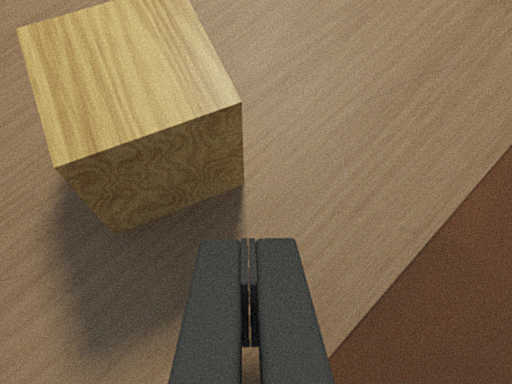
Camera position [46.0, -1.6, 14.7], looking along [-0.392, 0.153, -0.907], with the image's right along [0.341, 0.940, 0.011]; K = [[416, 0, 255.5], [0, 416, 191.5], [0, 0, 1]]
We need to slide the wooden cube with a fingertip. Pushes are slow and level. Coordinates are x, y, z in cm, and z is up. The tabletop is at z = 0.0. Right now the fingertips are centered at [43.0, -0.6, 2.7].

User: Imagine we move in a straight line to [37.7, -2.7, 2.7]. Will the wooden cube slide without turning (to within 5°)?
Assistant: No.
